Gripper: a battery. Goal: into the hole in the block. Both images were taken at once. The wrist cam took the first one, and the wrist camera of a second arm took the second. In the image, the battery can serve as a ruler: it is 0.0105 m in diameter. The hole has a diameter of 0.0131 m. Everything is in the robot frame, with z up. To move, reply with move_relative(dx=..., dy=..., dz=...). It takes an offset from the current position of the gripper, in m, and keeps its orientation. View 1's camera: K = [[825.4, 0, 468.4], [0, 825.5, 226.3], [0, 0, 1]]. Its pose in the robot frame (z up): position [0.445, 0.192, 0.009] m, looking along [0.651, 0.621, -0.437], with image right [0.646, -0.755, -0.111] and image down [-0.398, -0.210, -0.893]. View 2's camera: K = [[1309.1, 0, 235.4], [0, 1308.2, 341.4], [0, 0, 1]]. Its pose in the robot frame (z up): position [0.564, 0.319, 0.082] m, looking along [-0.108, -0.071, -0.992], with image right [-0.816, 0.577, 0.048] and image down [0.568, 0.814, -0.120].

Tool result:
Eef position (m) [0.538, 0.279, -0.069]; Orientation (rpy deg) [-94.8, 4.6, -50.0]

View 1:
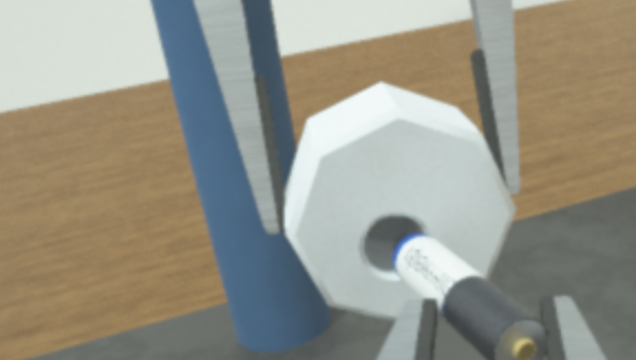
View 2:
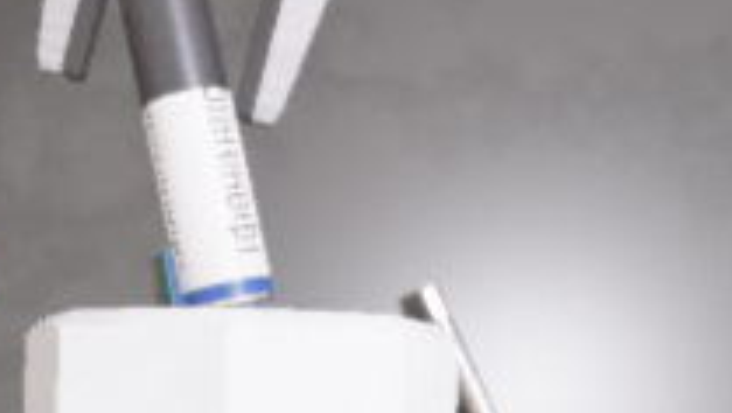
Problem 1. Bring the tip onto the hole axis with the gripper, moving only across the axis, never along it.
move_relative(dx=-0.003, dy=0.002, dz=0.002)
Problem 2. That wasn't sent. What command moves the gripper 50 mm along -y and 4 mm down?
move_relative(dx=0.000, dy=-0.050, dz=-0.004)
